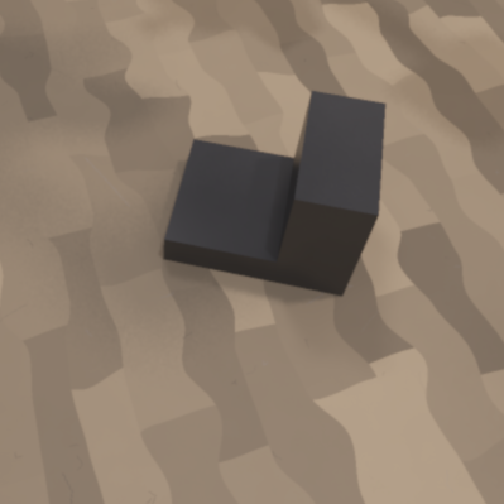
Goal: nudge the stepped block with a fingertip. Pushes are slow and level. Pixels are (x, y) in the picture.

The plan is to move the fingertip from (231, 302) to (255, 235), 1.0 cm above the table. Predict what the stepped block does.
It slides, and turns clockwise by about 20° (seen from above).
